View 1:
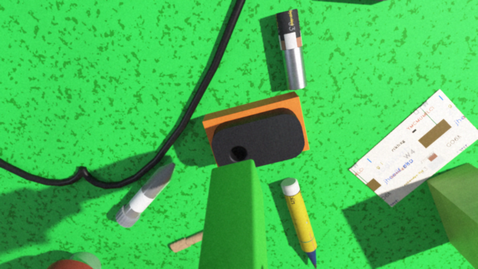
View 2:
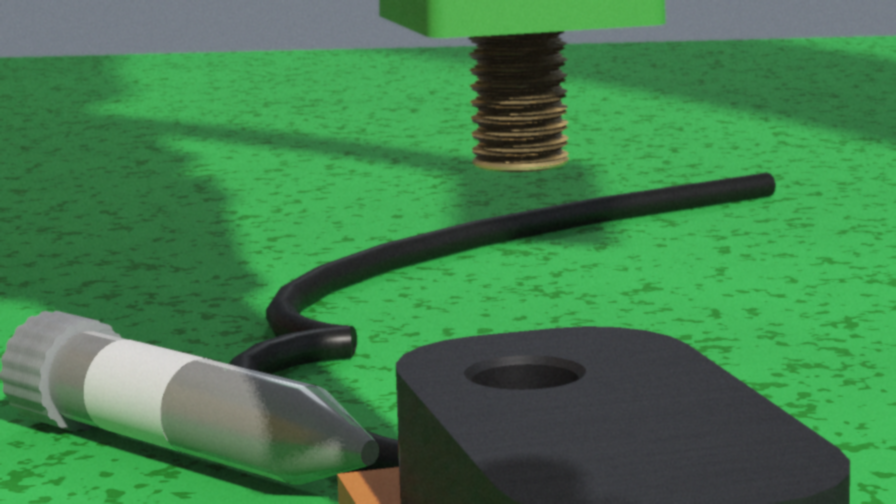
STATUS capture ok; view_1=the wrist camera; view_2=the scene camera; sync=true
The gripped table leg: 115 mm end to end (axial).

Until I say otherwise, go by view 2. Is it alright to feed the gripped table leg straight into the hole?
Yes. It's lined up and straight, so guide it straight in.
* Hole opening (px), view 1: (238, 154)
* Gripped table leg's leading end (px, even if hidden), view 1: (237, 169)
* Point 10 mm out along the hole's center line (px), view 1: (238, 161)
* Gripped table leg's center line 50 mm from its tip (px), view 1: (236, 225)
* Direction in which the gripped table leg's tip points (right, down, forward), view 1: [0.01, -0.36, 0.93]
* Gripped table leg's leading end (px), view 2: (520, 164)
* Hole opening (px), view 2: (524, 372)
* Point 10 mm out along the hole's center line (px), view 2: (522, 277)
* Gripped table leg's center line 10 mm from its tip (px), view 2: (518, 64)
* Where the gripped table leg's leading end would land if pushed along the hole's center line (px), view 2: (524, 372)
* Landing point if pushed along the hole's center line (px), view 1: (238, 154)
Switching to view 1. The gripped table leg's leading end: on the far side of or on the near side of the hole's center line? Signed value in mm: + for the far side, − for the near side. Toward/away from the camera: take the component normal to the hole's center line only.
0.0
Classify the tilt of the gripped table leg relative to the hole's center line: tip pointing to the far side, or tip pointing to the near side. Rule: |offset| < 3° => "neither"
neither
